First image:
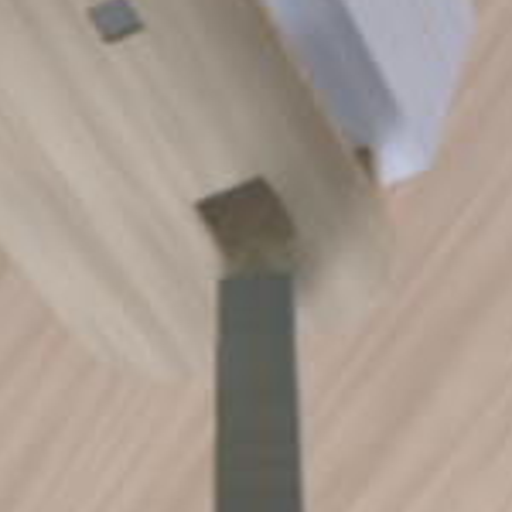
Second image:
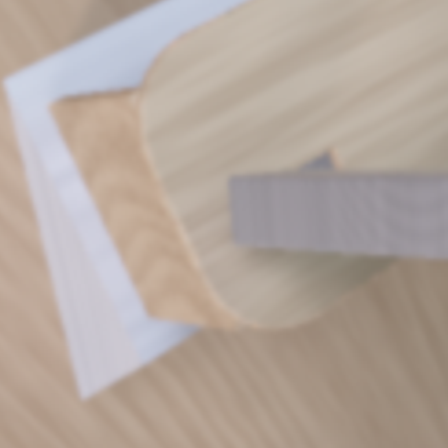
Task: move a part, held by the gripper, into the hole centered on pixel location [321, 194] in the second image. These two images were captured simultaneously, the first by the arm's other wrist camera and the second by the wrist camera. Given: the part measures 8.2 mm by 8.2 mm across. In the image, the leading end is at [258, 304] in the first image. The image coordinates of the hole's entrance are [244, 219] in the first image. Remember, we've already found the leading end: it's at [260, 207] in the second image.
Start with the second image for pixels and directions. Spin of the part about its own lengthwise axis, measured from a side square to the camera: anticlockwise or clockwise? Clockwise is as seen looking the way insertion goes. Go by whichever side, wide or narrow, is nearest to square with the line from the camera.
anticlockwise
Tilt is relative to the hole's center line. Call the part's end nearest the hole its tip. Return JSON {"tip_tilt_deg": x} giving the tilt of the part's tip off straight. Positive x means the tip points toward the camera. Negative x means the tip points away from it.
{"tip_tilt_deg": 1.6}
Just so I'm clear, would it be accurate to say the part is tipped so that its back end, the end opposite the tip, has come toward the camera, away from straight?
No
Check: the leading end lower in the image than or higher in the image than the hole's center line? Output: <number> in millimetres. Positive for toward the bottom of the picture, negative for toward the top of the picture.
2
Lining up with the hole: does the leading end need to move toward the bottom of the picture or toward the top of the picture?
up
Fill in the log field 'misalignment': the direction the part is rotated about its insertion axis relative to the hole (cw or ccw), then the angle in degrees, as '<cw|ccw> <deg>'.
cw 21.6
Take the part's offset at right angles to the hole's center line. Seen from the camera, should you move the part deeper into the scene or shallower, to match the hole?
Deeper
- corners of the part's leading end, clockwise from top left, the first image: [216, 278], [293, 272], [299, 330], [224, 335]
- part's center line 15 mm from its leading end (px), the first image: [259, 402]
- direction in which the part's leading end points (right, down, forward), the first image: [0.02, -0.65, 0.76]
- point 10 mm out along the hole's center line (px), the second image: [368, 194]
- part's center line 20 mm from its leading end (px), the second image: [361, 210]
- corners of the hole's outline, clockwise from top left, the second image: [281, 178], [334, 147], [360, 209], [309, 241]
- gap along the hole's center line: 2 mm
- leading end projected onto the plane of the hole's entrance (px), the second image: [251, 207]
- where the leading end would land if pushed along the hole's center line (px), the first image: [258, 291]
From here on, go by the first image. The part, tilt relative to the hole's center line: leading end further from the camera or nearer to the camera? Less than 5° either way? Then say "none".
none
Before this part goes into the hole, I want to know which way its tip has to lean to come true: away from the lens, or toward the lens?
Toward the lens
